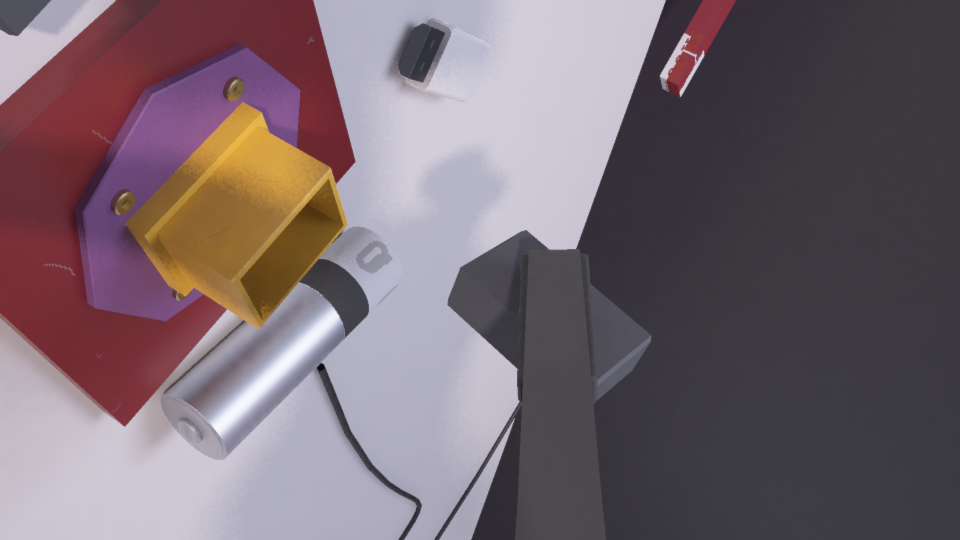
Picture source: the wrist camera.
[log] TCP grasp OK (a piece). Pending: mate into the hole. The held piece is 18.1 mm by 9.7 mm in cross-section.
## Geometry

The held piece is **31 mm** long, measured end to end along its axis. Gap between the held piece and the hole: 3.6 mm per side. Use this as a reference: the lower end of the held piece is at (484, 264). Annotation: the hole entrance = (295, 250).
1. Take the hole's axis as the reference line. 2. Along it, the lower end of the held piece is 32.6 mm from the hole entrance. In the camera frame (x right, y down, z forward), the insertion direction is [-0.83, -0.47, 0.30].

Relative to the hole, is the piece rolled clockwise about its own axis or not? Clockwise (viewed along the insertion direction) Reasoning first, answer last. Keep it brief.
Across its tip, its midline runs from (454, 283) to (513, 247)
Matched to the hole, that would run from (451, 294) to (516, 235)
So it's rolled about 24° clockwise
Answer: Yes
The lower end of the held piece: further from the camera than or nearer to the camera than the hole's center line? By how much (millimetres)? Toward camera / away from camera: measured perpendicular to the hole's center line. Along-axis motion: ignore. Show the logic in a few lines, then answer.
Tip at (484, 264), hole at (295, 250)
Gap along the axis ≈ 32.6 mm
Pushed straight in, it lands at (344, 184)
Its miss has a component of 7.9 px further from the camera
Scale that way ≈ 2.4 px/mm
Offset = 7.9 / 2.4 = 3.3 mm
Answer: 3.3 mm further
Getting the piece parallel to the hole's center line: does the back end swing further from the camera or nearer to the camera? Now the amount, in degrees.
2 deg further
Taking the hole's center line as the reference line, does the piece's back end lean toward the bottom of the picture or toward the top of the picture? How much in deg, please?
11 deg down
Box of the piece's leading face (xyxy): [448, 231, 520, 298]
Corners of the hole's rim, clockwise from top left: (328, 178), (343, 225), (262, 321), (239, 279)
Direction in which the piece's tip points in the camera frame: [-0.71, -0.62, 0.33]
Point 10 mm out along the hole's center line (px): (336, 276)
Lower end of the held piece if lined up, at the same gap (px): (436, 336)
